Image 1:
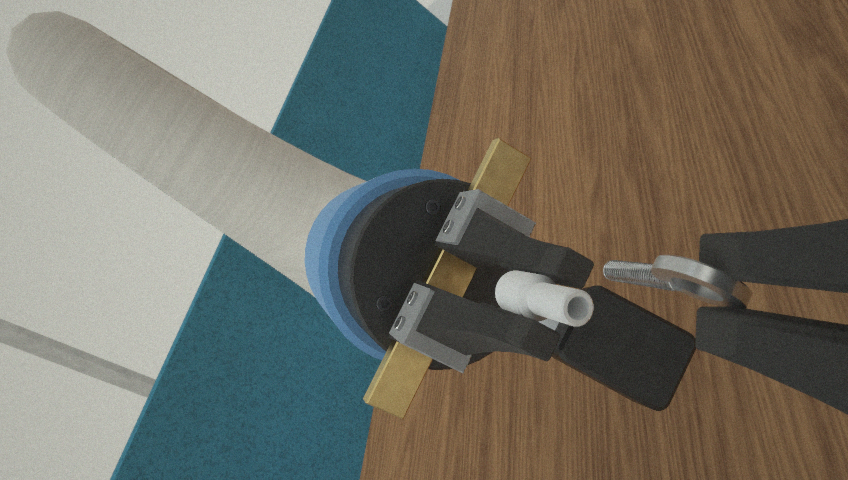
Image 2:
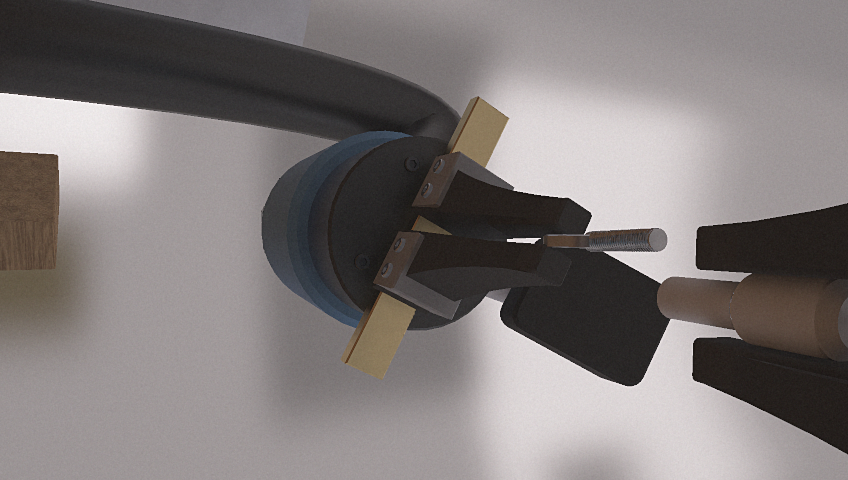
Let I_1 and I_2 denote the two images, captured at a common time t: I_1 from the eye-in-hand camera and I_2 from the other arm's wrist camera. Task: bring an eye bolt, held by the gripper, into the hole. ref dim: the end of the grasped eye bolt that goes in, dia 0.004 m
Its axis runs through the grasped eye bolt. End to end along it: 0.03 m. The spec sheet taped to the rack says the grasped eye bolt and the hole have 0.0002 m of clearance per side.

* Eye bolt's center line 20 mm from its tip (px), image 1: [683, 279]
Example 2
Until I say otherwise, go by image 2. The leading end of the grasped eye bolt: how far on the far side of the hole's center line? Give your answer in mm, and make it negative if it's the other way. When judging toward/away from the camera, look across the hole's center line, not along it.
-3.2
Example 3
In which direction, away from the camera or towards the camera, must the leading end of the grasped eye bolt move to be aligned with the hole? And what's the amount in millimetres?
3.2 mm away
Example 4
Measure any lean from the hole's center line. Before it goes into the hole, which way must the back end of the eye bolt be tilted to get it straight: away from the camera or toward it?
The back end must be tilted 2° toward the camera.
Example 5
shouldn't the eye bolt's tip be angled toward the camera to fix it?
no
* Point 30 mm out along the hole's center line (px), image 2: [567, 283]
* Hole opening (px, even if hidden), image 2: [672, 297]
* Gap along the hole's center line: 0.4 mm
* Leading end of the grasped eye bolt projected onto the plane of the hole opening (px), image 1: [610, 270]
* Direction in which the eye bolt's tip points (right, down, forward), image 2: [0.30, -0.02, -0.95]
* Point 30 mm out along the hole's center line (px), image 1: [695, 338]
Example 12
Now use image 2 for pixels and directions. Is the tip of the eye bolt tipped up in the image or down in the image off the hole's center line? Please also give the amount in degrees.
1 degree up
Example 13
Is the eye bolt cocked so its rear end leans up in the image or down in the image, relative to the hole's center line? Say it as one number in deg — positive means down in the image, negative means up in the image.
+1
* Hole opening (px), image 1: [578, 308]
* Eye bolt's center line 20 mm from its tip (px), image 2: [587, 241]
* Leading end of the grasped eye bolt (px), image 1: [612, 270]
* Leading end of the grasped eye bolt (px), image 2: [658, 239]
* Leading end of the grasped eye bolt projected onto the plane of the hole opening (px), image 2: [660, 239]
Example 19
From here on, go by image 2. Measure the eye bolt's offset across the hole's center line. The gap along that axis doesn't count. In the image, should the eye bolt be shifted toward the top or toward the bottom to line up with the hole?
Toward the bottom
